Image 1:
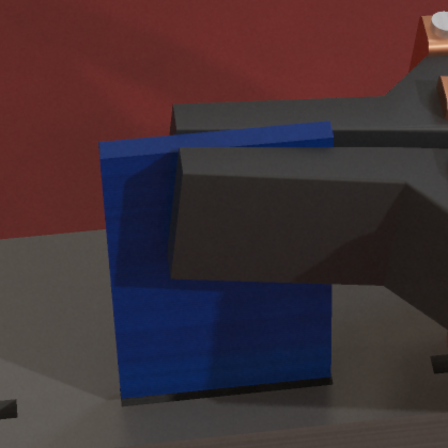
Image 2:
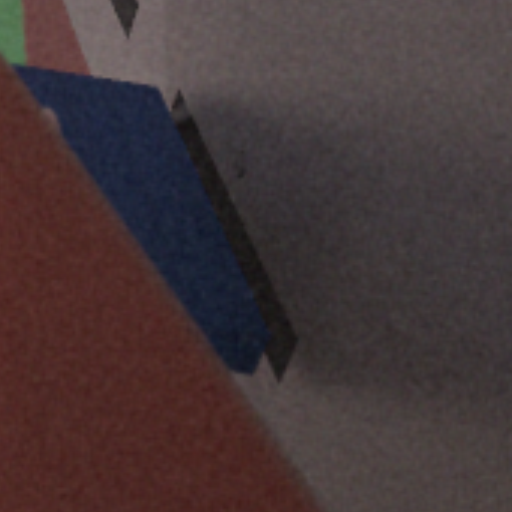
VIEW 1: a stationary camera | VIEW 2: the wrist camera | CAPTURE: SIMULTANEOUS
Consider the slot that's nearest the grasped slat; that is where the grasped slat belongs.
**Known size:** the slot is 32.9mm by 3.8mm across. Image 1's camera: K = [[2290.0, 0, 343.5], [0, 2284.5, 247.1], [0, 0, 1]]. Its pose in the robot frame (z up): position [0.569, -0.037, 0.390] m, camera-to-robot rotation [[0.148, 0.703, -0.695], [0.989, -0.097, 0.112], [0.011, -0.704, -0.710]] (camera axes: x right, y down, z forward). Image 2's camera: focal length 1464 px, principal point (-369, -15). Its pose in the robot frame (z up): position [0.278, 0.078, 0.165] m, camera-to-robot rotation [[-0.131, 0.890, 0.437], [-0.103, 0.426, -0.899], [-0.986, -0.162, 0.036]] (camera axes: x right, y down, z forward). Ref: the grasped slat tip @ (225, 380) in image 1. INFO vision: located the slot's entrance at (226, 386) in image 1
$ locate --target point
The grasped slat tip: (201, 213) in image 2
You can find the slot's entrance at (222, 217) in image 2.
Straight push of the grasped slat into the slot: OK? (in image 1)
Yes. It's lined up and straight, so guide it straight in.
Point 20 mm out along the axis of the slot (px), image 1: (223, 297)
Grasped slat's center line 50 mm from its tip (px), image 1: (216, 143)
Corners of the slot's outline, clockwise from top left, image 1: (119, 388), (329, 366), (333, 384), (121, 406)
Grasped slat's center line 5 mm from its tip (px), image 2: (134, 202)
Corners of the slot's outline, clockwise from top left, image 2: (178, 87), (298, 340), (279, 386), (165, 126)
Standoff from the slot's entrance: 1 mm
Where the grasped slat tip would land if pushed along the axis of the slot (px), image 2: (221, 216)
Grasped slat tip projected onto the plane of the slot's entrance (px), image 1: (225, 386)
